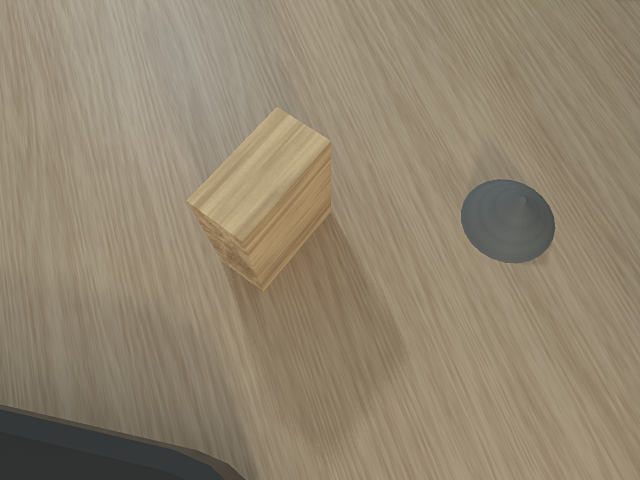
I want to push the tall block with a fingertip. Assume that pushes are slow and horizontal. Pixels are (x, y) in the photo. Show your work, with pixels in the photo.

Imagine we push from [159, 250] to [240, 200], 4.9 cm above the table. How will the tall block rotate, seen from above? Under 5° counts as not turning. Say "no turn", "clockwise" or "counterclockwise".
Center of mass: [269, 206]
The line of the push goes through the center of mass.
That leaves almost no lever to turn it.
Answer: no turn
